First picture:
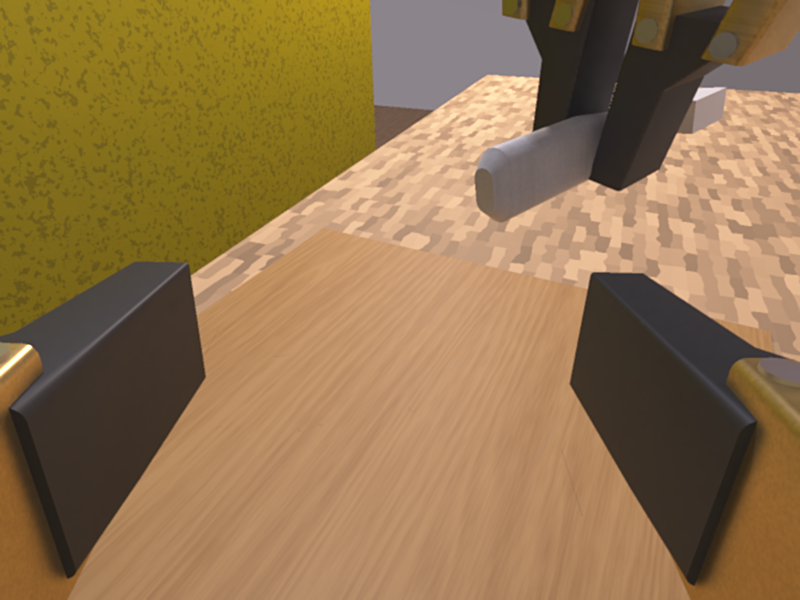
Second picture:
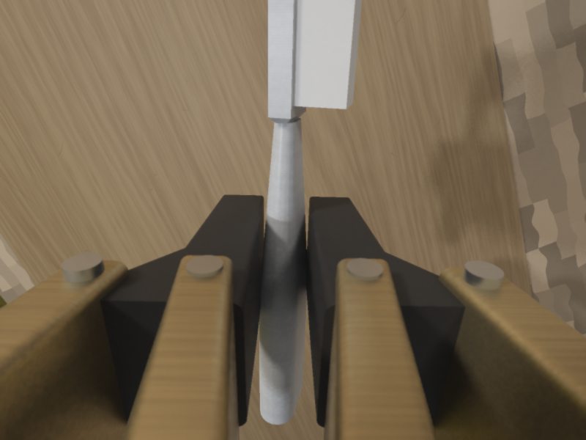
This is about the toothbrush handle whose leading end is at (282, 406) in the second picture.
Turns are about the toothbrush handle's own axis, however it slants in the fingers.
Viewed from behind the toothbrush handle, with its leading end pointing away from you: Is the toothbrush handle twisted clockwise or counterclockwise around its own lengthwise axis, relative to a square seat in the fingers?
clockwise

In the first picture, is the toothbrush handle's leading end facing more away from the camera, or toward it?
toward

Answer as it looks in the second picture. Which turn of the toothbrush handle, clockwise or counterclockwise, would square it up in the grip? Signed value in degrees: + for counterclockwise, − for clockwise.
16

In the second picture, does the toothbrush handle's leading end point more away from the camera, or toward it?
away

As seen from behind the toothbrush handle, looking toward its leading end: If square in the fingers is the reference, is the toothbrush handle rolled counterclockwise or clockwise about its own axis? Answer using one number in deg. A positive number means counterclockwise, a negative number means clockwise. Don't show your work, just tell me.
-16
